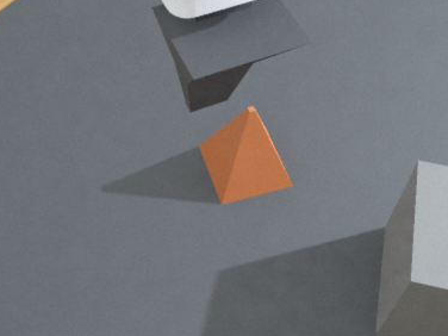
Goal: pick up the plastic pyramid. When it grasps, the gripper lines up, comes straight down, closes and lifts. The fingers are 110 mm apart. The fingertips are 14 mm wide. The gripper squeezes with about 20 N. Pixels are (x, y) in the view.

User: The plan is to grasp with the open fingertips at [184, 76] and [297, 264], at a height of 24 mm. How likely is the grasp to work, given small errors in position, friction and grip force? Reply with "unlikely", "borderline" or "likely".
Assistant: borderline
